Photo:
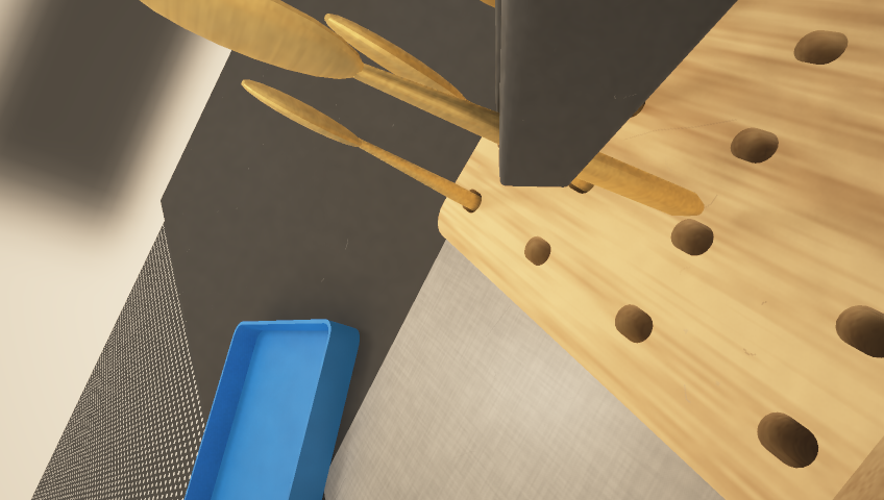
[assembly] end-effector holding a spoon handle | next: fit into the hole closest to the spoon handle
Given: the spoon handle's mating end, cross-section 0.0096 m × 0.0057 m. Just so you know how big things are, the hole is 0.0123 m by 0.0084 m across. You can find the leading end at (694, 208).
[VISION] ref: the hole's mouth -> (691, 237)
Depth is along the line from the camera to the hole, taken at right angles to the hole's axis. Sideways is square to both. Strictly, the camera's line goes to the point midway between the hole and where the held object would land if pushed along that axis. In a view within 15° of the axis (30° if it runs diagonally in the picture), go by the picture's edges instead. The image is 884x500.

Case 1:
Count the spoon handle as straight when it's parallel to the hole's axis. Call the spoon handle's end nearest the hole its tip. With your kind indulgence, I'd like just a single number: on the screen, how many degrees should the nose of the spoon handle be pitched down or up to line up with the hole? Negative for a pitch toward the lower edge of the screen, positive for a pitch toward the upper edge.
-9°
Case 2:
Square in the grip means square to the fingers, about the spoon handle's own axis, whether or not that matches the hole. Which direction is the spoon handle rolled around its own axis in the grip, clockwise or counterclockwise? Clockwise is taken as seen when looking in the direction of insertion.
clockwise
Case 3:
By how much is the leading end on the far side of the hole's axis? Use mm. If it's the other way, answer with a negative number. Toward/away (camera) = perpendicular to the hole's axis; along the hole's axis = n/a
-1.9
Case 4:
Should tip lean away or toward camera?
away
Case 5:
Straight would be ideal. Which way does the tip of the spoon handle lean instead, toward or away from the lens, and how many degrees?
Toward the lens, 9°
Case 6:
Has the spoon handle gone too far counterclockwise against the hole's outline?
Yes
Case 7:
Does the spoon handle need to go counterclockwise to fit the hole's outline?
No
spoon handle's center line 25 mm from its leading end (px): (615, 176)
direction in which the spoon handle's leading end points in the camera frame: [0.88, 0.27, 0.39]
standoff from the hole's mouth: 8.5 mm
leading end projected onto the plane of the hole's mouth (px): (712, 221)
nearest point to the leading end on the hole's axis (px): (673, 225)
